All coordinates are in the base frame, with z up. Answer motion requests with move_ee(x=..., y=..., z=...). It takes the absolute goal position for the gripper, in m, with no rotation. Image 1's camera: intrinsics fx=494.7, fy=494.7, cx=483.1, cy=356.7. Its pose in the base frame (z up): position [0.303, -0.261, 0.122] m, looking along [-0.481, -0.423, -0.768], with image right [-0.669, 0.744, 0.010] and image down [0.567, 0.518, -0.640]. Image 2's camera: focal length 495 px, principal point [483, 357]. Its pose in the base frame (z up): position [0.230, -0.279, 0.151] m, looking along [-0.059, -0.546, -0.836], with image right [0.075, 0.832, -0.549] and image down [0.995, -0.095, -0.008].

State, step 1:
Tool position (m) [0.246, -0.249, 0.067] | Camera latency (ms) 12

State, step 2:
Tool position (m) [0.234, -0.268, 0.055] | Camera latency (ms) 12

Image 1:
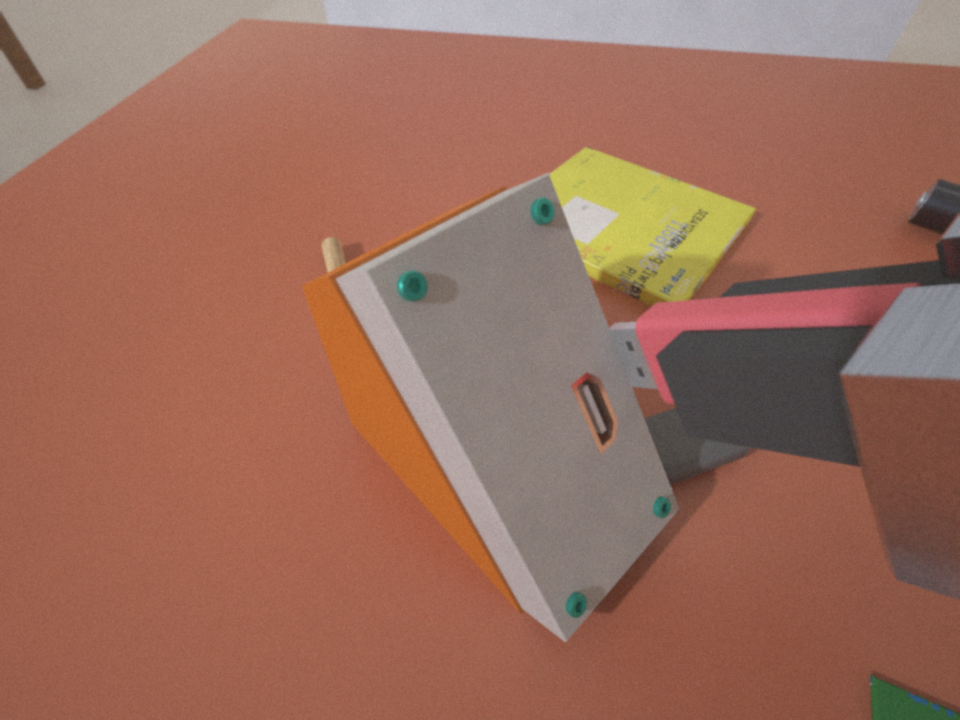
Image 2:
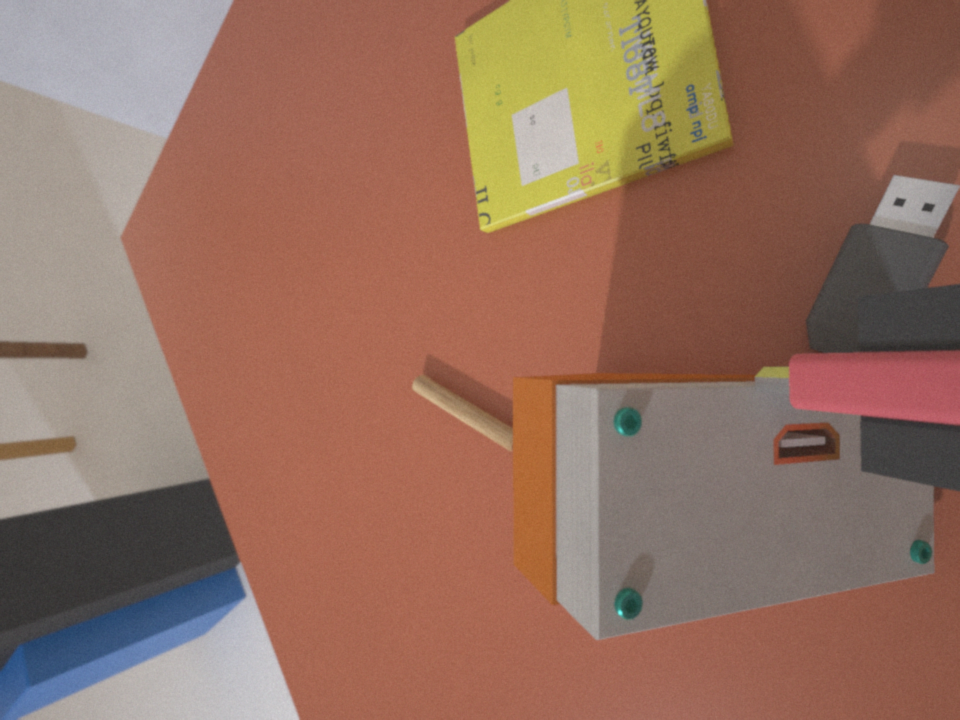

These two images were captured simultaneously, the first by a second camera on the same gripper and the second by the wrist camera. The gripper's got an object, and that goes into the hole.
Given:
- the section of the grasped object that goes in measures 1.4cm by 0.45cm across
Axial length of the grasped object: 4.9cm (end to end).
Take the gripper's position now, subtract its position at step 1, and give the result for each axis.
[-0.012, -0.019, -0.012]

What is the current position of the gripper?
[0.234, -0.268, 0.055]
